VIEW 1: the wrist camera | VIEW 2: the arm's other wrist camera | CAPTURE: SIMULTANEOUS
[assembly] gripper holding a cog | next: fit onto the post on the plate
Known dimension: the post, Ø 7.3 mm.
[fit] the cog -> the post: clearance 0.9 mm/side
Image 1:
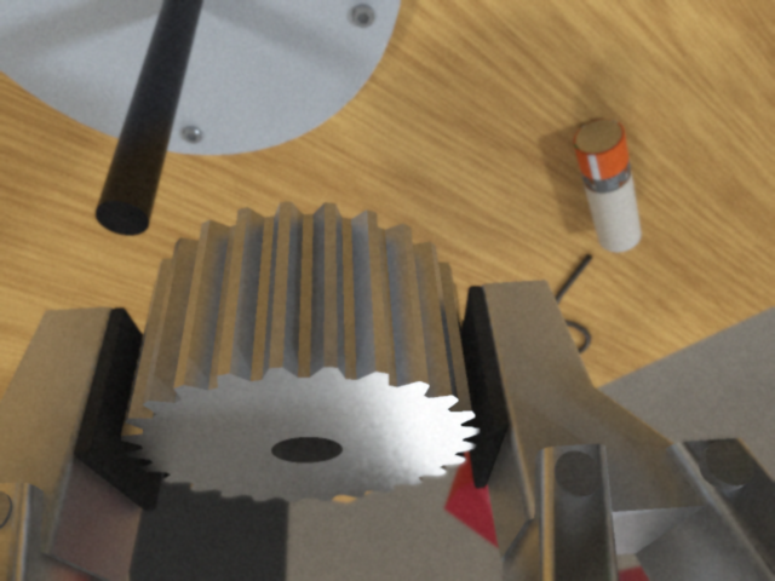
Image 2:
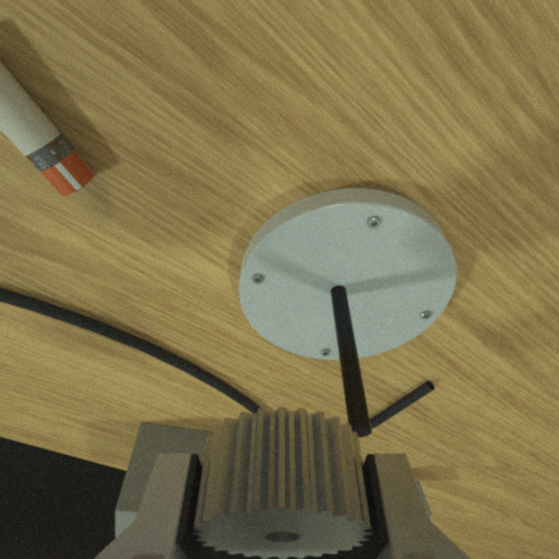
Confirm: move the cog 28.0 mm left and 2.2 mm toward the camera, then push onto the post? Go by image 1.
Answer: Yes. It's already straight, so go ahead.
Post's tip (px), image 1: (122, 219)
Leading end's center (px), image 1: (310, 305)
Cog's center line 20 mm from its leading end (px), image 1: (307, 431)
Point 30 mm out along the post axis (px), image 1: (68, 412)
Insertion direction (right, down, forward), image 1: [-0.06, -0.81, 0.59]
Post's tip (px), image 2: (360, 432)
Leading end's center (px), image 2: (282, 445)
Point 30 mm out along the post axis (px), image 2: (377, 539)
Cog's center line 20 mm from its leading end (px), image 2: (282, 524)
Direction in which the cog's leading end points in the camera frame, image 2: [0.00, -0.67, 0.74]
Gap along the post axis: 9.4 mm
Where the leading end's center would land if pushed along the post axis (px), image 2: (282, 415)
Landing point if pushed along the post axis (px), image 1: (311, 257)
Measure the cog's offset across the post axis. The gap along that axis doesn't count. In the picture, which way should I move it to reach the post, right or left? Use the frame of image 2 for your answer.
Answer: right
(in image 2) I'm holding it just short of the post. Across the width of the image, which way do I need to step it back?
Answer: To the right.
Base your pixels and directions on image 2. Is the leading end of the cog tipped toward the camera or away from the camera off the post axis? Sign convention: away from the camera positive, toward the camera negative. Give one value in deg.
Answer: 0.0
